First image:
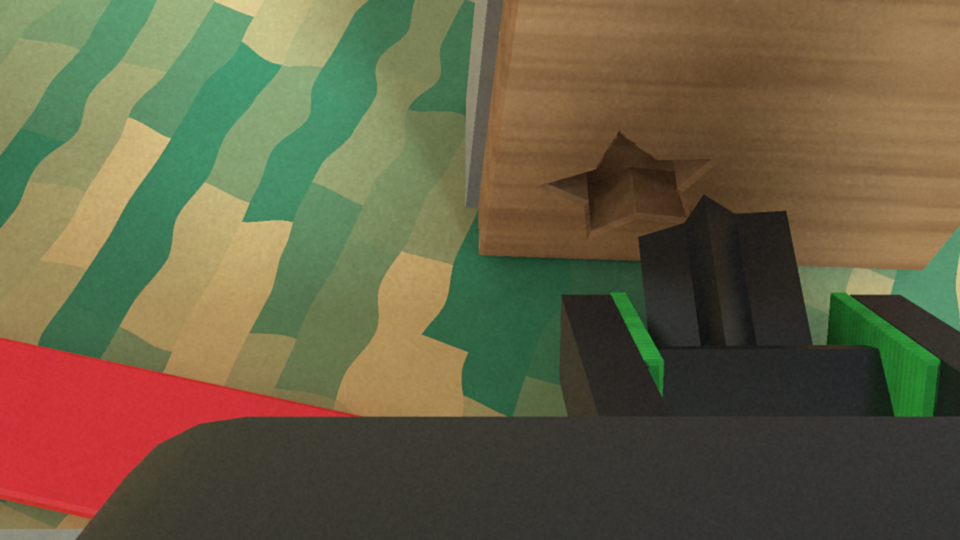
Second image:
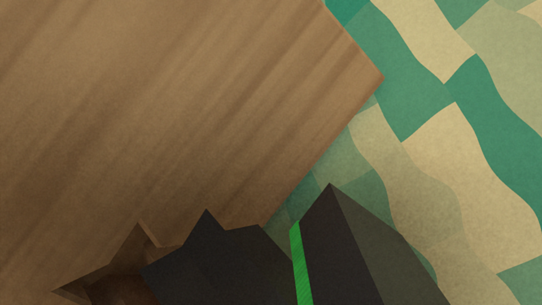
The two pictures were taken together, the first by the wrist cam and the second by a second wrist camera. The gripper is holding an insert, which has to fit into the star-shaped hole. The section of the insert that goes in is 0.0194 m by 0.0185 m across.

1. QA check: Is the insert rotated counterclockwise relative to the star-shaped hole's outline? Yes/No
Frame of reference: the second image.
Yes

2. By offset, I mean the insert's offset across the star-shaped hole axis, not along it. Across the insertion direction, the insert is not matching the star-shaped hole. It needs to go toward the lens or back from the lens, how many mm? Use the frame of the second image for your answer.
Back from the lens, 4.6 mm.

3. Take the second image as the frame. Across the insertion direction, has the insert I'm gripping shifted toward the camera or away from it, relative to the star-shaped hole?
It has shifted toward the camera.
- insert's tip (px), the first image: (713, 236)
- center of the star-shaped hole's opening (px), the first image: (631, 190)
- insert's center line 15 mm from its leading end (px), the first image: (728, 334)
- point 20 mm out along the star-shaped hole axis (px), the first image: (644, 317)
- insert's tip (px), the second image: (200, 261)
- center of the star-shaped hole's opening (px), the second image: (133, 283)
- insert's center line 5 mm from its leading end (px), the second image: (218, 285)
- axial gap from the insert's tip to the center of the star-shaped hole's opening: 7.2 mm
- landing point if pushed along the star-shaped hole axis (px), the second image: (175, 230)
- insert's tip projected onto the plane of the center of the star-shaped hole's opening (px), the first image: (707, 193)
